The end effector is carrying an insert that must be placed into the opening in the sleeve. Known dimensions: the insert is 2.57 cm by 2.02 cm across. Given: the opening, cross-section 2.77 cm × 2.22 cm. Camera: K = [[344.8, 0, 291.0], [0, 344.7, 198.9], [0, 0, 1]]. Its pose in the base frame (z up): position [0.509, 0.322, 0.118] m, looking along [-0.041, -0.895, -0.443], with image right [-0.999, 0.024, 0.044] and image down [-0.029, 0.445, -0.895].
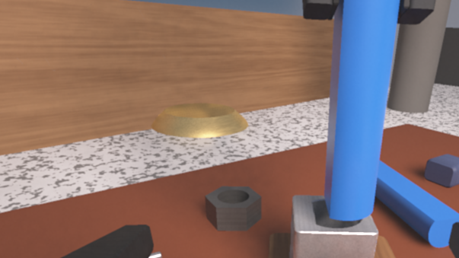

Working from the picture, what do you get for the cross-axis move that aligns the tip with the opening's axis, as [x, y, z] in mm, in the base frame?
[3.5, -6.5, 0.0]
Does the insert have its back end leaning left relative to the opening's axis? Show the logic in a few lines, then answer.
Tip at (343, 206)
50 mm back along its center line: (353, 88)
If it were straight, that would be at (357, 88)
The difference has a component of 4.7 px left
At about 2.69 px/mm, that's 4.7 / 2.69 = 1.7 mm
Its back end leans asin(1.7 / 50) = 2° that way, so its tip points right
Final answer: yes
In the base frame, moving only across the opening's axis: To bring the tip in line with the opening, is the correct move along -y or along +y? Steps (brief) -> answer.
Move right ≈ -4.7 mm, along [-0.98, 0.20, 0.00]
Move to the far side ≈ 5.7 mm, along [-0.20, -0.98, 0.00]
y: -4.7 × 0.2 + 5.7 × -0.98 = -6.5 mm
Final answer: -y
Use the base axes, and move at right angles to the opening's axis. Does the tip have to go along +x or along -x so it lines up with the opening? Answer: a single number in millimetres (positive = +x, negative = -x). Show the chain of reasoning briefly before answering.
Move right ≈ -4.7 mm, along [-0.98, 0.20, 0.00]
Move to the far side ≈ 5.7 mm, along [-0.20, -0.98, 0.00]
x: -4.7 × -0.98 + 5.7 × -0.2 = 3.5 mm
Final answer: 3.5
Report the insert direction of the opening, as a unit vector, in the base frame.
[0.00, 0.00, -1.00]
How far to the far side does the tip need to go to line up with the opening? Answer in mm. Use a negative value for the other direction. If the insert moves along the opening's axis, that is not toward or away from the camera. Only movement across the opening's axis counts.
5.7
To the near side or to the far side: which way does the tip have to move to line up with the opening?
far side
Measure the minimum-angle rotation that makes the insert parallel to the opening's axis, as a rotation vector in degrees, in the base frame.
[0, -2, 0]
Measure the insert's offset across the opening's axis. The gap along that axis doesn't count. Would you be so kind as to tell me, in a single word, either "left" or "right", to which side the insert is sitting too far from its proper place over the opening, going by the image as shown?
right
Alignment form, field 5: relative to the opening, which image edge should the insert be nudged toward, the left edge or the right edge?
Left edge
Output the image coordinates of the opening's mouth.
(332, 212)
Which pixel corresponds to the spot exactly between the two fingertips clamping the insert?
(365, 14)
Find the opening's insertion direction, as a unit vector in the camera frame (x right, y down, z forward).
[-0.04, 0.90, 0.44]
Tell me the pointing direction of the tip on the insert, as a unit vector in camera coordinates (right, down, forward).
[-0.01, 0.90, 0.44]
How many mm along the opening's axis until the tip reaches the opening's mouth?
6.7 mm
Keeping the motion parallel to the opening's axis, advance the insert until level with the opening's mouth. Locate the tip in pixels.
(341, 219)
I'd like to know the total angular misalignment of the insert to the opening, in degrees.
2
